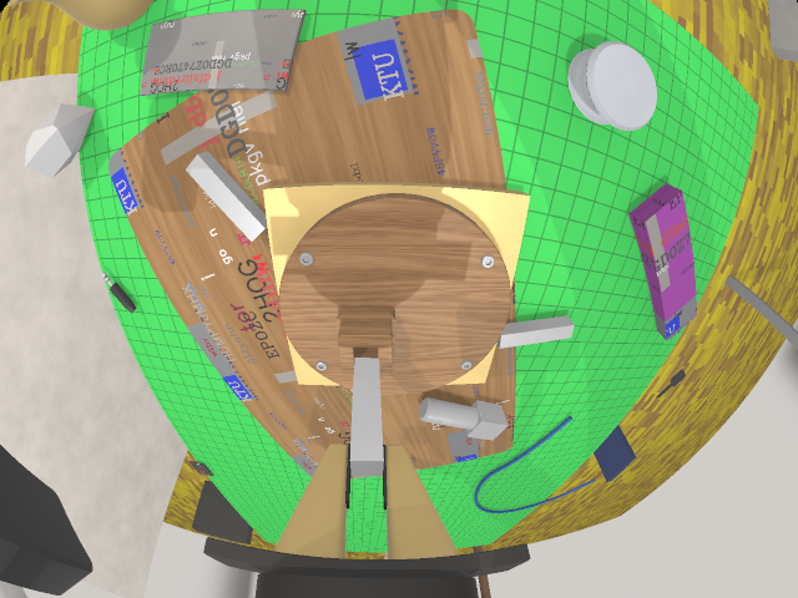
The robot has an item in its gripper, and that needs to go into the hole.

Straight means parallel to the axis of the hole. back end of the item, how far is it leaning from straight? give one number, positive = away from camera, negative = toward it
-3°

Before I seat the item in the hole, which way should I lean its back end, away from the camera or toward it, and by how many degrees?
Away from the camera, by 3 degrees.

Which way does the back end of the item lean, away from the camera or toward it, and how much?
Toward the camera, 3 degrees.
